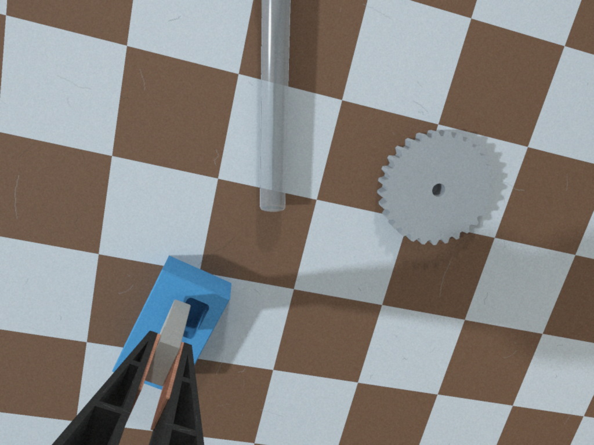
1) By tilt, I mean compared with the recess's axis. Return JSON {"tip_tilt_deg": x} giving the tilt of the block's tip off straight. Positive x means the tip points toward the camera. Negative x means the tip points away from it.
{"tip_tilt_deg": -6}
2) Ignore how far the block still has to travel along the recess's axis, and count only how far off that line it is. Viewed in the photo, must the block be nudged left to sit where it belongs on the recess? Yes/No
No
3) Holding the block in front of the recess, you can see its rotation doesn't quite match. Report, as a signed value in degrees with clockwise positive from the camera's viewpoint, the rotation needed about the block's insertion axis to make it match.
+3 degrees
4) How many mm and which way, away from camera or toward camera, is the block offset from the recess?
0.8 mm toward the camera.
